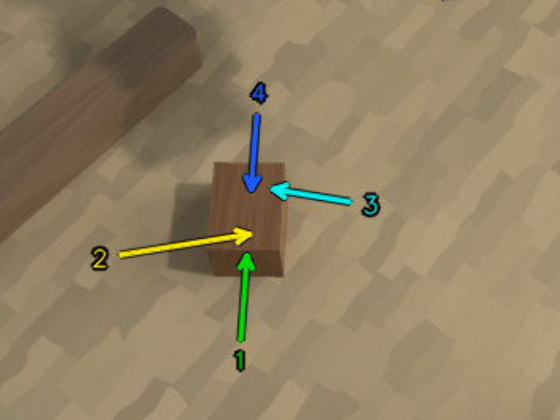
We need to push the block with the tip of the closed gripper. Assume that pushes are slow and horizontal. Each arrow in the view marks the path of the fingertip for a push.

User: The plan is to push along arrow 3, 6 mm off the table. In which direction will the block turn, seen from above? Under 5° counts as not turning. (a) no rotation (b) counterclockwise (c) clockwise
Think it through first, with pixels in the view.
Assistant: The push goes from (349, 201) to (273, 189).
In the view, it goes mostly left.
The center of mass is at (249, 220). Projected to the push's height, it's at (250, 227).
The push's line passes above the center of mass.
Pushing left, above the center of mass, turns it counterclockwise.
Answer: b
